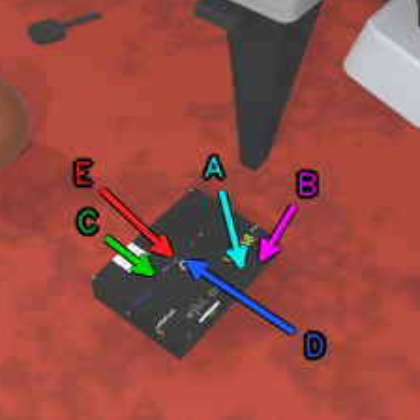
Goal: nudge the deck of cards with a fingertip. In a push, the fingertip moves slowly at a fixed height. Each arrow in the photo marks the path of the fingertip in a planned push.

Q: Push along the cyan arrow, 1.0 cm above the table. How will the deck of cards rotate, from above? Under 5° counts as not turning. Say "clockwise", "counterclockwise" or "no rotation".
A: clockwise
